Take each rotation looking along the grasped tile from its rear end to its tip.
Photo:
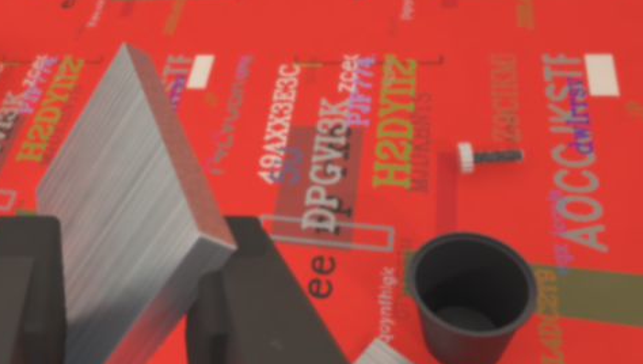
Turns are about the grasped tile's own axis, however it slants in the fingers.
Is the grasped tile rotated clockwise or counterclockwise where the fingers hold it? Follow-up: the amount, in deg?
31° clockwise
